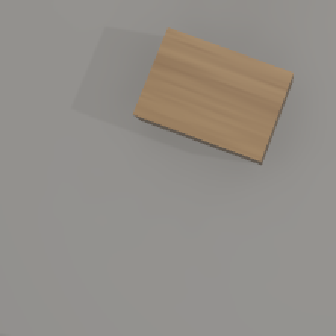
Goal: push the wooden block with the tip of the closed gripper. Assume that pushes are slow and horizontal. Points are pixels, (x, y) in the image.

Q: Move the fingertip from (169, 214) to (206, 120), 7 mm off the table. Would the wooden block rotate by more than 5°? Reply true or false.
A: false
